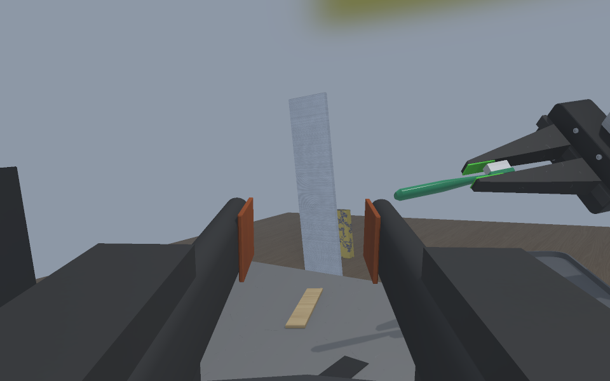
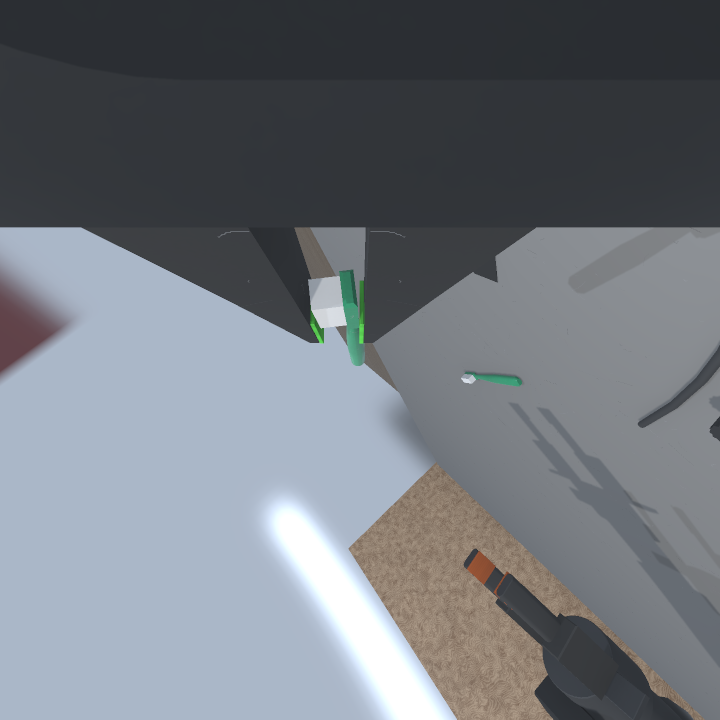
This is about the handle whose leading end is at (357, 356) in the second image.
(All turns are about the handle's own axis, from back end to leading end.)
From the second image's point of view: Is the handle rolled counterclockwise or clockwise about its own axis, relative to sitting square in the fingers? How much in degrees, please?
7° counterclockwise
